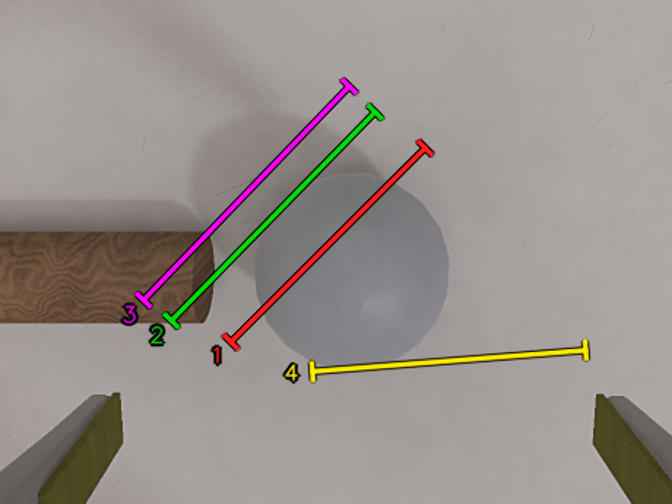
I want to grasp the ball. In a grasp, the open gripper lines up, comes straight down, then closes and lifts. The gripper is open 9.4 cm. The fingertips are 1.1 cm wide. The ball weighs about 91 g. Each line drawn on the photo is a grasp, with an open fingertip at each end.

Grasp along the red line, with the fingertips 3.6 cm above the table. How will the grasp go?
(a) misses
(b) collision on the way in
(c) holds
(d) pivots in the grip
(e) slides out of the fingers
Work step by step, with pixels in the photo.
Open fingertips: (230, 341) and (425, 147)
Way in: clear.
The fingers overlap it by 2.9 cm from their tips.
Width at the pads: 6.3 cm
Once gripped, the pads press on it about 15° from head-on.
Weight: about 91 g
Center of mass: (351, 269), 1.3 cm horizontally from the middle of where it's gripped
The pads can hold that.
Answer: c
